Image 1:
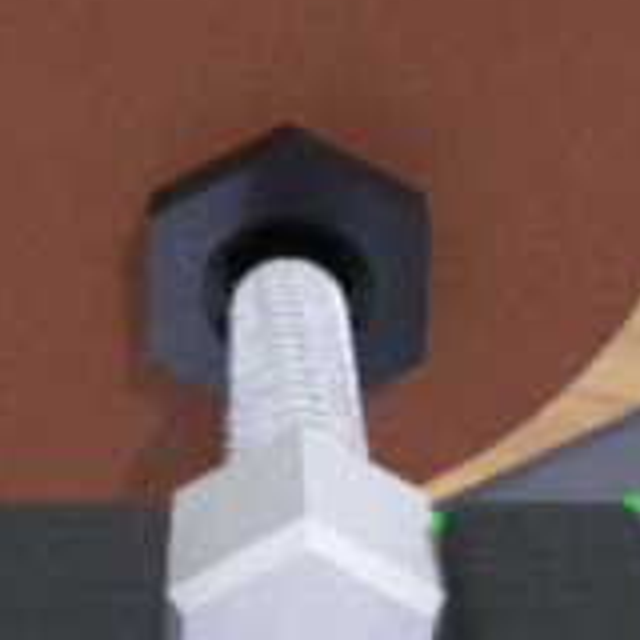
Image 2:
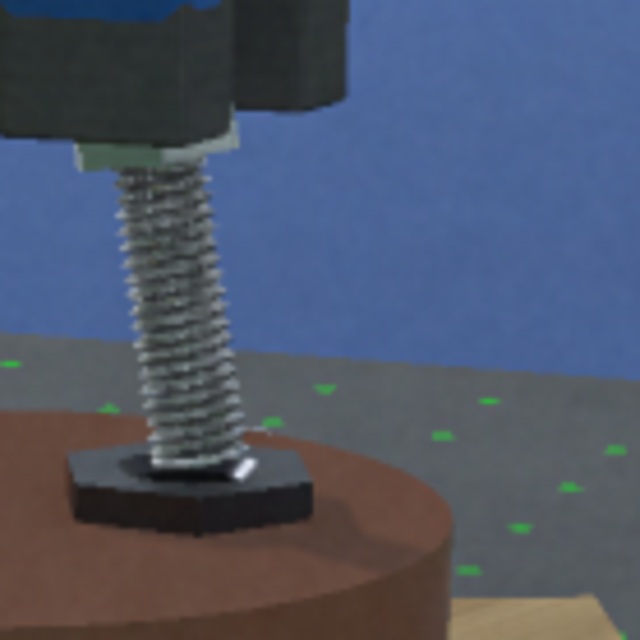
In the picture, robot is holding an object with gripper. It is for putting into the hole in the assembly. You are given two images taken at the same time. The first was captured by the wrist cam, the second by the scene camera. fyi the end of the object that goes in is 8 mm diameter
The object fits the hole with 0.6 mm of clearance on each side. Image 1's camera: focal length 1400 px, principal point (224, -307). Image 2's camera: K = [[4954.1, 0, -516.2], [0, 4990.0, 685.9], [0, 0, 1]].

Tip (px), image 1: (288, 314)
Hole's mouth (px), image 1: (287, 292)
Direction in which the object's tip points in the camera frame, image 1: [0.02, -0.06, 1.00]
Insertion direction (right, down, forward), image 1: [0.02, -0.23, 0.97]
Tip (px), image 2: (200, 458)
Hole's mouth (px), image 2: (187, 467)
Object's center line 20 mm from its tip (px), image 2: (165, 211)
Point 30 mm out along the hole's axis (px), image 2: (194, 93)
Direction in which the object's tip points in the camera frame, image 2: [0.16, 0.97, 0.17]
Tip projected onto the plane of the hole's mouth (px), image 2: (200, 468)
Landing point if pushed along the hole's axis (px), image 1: (287, 306)
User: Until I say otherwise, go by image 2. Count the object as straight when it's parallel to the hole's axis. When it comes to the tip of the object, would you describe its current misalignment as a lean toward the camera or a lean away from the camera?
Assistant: Toward
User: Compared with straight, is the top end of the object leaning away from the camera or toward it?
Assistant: Away
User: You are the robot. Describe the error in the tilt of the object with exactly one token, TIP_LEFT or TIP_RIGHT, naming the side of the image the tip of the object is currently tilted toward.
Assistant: TIP_RIGHT
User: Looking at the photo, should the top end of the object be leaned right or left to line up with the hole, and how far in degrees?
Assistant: Right, 9°
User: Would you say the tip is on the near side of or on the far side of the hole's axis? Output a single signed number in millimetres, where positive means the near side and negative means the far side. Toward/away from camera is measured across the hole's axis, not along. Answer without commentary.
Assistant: +0.5
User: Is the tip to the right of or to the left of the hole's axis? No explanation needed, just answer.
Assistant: Right
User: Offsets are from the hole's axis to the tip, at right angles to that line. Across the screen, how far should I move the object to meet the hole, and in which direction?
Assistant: 1.0 mm to the left
